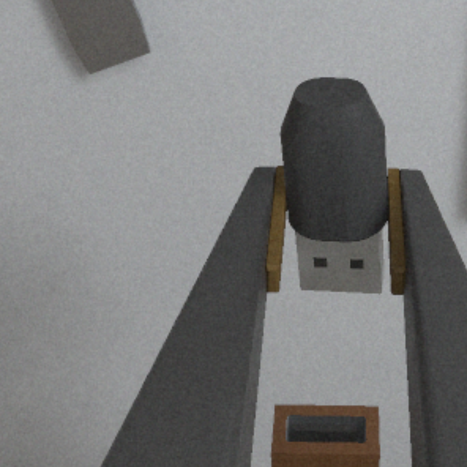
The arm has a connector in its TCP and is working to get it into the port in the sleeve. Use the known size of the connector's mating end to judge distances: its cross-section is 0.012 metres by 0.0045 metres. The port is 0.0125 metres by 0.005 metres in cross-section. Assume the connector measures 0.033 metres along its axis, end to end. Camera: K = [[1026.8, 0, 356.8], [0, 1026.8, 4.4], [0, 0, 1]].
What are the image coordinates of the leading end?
(342, 282)
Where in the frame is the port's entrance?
(326, 428)
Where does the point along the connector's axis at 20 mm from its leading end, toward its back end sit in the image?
(335, 173)
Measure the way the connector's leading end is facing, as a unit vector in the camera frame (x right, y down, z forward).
[0.04, 0.88, 0.47]
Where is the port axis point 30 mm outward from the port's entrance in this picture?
(328, 283)
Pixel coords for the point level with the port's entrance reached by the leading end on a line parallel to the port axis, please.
(339, 410)
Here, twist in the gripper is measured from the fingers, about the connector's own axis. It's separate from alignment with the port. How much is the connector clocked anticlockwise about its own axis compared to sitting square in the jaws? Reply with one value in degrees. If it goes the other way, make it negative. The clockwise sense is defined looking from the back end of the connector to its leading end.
-7
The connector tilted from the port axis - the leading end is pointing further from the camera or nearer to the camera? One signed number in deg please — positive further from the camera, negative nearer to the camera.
1
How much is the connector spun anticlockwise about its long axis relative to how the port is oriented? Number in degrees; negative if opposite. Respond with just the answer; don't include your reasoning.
-7
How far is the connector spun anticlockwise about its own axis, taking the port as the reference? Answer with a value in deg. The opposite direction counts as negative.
-7
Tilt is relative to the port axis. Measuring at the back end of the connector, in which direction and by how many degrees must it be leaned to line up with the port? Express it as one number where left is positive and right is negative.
-4°
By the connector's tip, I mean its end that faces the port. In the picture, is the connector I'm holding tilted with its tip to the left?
No
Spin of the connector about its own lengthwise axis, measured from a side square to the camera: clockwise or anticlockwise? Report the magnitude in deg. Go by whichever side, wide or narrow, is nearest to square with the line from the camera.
10° clockwise
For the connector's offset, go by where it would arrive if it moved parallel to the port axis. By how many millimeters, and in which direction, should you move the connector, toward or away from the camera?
3.5 mm toward the camera
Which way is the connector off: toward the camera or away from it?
Away from the camera, 3.5 mm.
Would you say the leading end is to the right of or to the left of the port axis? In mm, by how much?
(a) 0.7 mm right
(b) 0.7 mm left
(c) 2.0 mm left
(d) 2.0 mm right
d
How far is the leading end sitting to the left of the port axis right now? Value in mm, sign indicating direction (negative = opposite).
-2.0
